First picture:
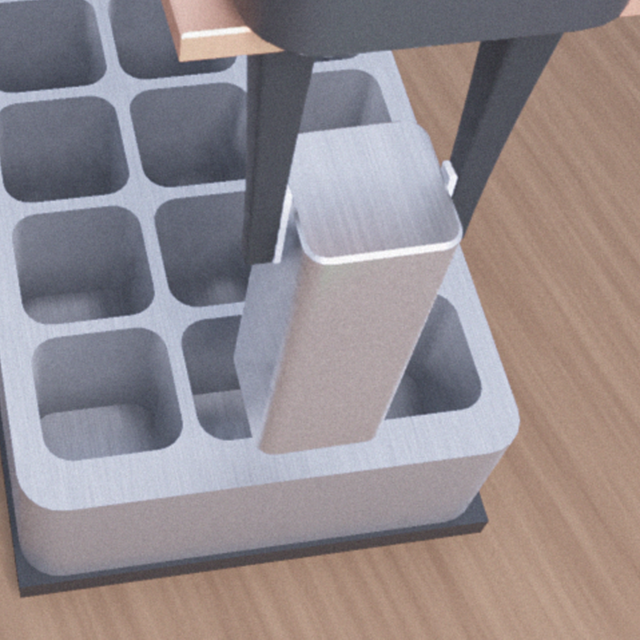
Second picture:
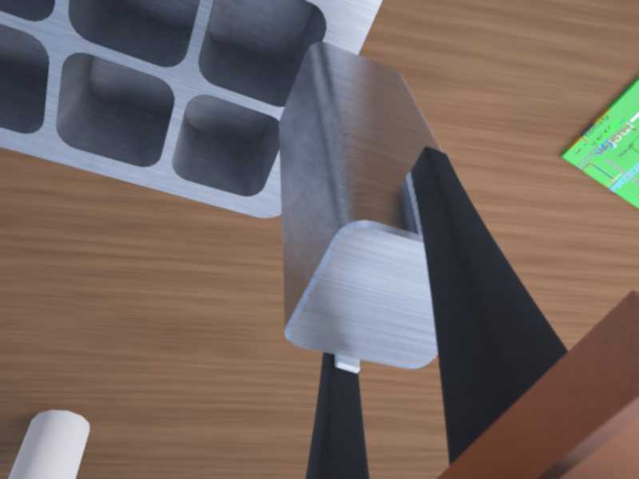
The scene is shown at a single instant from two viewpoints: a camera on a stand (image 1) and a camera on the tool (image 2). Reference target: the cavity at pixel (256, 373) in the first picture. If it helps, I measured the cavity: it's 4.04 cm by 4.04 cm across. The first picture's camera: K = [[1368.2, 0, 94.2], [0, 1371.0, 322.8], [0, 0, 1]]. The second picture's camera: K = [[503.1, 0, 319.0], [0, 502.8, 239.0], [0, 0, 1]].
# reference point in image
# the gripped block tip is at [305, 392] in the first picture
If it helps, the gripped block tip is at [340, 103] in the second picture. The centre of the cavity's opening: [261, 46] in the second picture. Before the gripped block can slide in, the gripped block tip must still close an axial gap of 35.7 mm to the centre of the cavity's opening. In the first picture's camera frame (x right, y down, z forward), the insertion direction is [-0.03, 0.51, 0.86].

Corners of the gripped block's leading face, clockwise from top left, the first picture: [233, 349], [348, 333], [379, 438], [259, 455]
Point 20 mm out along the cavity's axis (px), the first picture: [266, 338]
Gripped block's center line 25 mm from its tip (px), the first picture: [319, 345]
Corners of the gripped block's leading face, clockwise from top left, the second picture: [313, 39], [405, 76], [362, 158], [277, 130]
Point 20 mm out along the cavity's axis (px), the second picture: [261, 64]
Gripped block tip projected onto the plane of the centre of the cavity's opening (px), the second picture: [328, 65]
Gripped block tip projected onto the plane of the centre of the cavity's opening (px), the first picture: [284, 451]
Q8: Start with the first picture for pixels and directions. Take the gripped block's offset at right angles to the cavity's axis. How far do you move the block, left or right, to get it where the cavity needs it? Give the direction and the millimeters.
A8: 14 mm left
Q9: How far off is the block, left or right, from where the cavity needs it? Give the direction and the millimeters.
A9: 14 mm right
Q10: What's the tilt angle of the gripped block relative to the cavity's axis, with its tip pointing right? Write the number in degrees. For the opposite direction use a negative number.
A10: 1
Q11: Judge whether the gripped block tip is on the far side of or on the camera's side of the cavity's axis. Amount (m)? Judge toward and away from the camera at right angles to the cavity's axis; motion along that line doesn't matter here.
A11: 0.022 m to the camera's side
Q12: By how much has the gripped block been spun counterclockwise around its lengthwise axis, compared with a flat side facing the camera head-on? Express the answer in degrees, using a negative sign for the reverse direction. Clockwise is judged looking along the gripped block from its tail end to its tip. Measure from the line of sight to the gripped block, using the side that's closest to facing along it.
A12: 29
